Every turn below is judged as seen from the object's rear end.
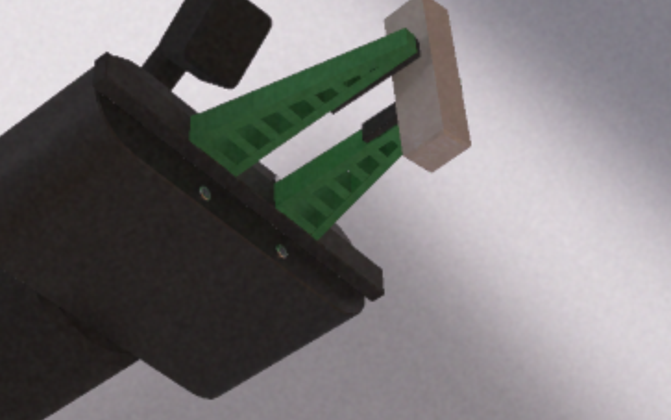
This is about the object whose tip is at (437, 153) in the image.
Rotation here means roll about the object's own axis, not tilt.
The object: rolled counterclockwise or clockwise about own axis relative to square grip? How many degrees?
clockwise, 5°
